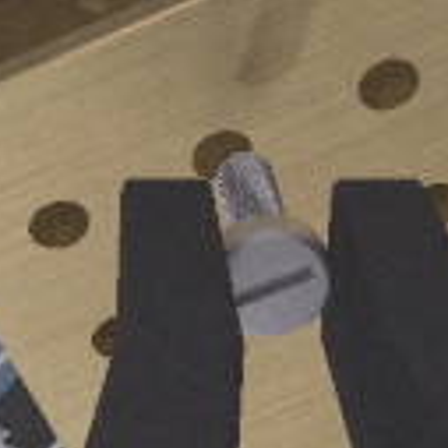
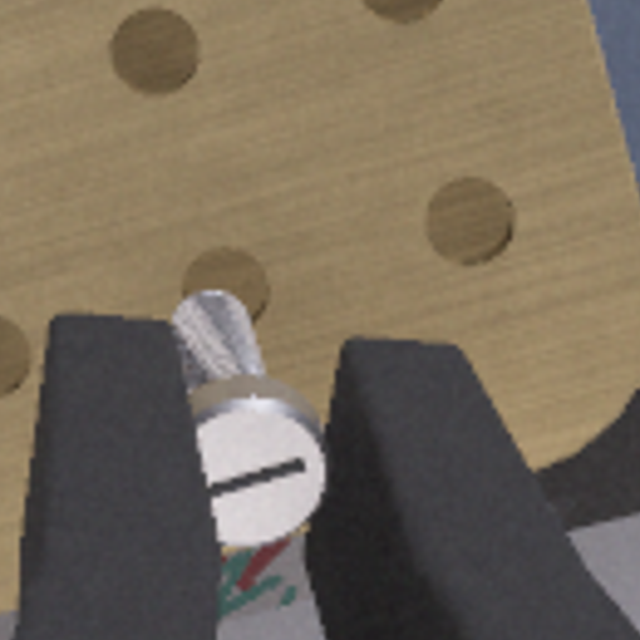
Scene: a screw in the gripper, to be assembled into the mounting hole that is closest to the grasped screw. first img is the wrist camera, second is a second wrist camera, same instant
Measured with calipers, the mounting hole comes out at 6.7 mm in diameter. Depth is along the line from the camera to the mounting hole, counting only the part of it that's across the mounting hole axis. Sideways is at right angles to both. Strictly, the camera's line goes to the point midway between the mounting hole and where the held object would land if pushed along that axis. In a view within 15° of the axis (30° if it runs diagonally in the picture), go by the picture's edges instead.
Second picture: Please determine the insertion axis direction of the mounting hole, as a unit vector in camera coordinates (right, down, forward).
[0.12, -0.22, 0.97]
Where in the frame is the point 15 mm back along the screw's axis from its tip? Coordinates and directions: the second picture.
(232, 417)
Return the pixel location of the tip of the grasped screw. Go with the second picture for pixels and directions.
(209, 324)
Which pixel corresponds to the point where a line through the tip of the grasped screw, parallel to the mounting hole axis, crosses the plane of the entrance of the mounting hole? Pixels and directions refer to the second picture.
(210, 308)
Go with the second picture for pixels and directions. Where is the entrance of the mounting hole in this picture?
(225, 290)
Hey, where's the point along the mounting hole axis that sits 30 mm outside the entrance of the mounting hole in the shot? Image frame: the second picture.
(221, 380)
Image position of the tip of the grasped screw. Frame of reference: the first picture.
(245, 176)
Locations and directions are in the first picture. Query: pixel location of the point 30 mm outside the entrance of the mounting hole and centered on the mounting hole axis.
(297, 348)
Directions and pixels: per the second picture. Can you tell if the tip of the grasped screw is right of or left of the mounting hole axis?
left
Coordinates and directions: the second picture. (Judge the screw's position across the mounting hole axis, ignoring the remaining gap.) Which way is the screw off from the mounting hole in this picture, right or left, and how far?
Left, 1 mm
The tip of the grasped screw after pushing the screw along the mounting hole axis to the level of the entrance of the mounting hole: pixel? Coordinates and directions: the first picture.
(232, 143)
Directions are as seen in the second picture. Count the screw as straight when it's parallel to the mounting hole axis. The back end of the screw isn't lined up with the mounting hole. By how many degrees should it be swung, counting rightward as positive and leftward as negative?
-7°
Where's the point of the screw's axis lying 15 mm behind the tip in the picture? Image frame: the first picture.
(262, 243)
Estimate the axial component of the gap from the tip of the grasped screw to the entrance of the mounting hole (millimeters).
6
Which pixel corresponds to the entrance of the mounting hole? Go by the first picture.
(222, 155)
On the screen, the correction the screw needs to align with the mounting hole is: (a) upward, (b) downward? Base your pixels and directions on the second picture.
(a) upward
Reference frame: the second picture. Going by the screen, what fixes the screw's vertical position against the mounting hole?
Bring it higher
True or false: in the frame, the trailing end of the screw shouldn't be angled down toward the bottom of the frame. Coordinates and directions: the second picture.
True
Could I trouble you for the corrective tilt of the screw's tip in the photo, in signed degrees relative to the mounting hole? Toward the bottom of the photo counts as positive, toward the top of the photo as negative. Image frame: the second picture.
+14°
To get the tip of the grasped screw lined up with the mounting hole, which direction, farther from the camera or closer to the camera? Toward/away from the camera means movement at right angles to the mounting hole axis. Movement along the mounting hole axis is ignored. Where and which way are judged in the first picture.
farther
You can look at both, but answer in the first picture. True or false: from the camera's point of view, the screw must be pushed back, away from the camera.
True
